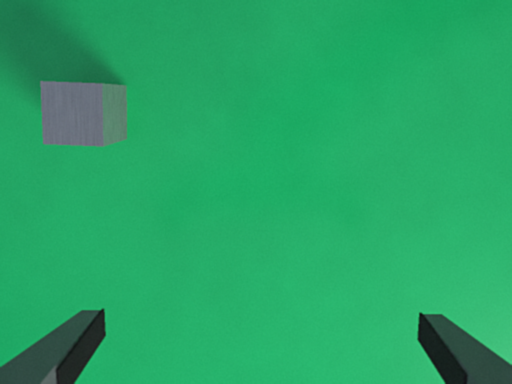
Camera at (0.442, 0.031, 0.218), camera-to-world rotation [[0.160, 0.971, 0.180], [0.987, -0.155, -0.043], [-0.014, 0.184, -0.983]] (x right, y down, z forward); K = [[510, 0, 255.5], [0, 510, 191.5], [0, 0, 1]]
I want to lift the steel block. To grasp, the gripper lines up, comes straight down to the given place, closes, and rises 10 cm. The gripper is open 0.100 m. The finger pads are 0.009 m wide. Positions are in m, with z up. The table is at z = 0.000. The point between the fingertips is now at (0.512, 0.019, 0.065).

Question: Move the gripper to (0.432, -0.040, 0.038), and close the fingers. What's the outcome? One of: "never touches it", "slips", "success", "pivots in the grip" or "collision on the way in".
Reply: never touches it

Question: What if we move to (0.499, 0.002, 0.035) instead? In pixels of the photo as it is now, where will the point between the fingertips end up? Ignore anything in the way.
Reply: (212, 263)

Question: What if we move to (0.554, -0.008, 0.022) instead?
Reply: (215, 381)

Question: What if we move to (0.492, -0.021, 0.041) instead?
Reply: (143, 257)

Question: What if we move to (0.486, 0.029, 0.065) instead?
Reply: (280, 240)

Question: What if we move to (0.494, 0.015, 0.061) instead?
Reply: (239, 266)

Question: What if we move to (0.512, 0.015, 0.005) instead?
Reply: (253, 264)
